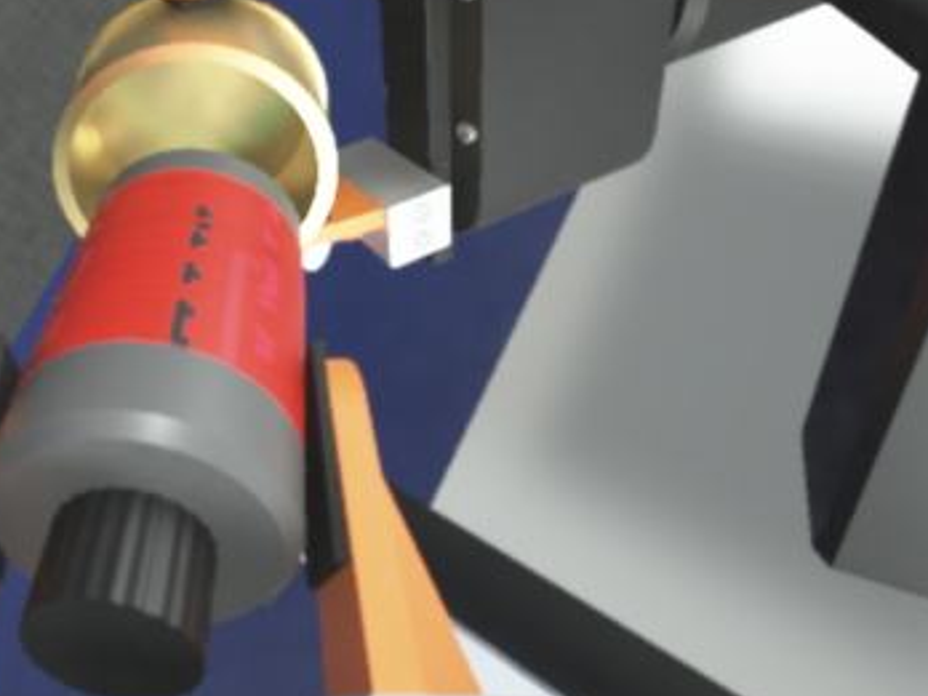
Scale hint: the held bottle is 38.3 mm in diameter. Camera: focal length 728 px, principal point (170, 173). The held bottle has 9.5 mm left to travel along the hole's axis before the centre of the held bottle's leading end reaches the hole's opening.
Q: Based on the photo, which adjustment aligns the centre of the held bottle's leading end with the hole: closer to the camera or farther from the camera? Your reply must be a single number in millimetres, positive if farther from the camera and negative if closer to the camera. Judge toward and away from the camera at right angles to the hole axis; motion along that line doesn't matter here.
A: -6.4
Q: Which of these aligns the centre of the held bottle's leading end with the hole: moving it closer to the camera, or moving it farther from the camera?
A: Closer
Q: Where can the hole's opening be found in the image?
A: (192, 177)
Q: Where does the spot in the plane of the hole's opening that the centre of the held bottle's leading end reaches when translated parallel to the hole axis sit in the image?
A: (199, 206)
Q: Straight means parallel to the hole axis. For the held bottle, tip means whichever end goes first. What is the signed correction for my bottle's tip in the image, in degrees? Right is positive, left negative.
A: -4.2°
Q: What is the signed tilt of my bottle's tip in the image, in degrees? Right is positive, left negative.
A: 4.2°
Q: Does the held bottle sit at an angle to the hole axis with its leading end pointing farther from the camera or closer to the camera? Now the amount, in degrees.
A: Closer, 0.3°
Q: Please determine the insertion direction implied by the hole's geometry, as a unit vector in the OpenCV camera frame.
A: [0.08, -0.50, 0.86]
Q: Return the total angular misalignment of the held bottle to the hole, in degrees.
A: 4.2°
